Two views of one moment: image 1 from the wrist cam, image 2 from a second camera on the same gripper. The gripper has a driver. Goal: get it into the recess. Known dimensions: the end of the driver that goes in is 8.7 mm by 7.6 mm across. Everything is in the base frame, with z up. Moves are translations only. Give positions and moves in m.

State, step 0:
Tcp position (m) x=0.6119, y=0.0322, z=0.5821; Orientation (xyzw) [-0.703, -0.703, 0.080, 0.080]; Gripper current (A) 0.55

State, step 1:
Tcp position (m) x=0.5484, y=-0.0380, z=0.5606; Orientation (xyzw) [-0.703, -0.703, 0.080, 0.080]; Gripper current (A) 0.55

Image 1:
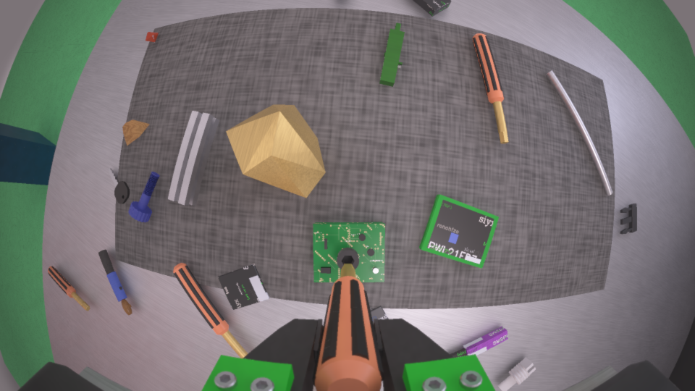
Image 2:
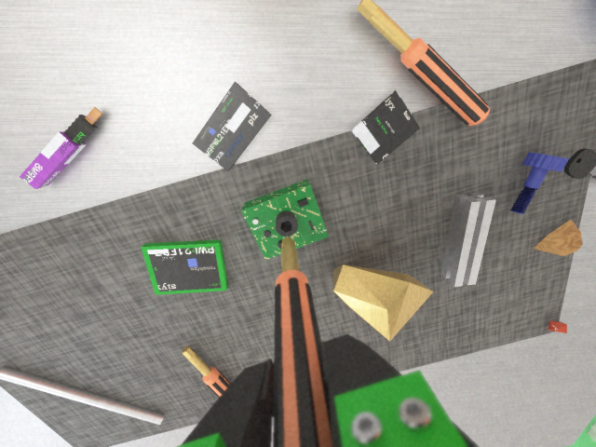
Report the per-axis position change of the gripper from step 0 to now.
x=-0.0635, y=-0.0702, z=-0.0215

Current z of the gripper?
0.5606 m

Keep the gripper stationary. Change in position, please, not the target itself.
x=0.0000, y=0.0000, z=0.0000
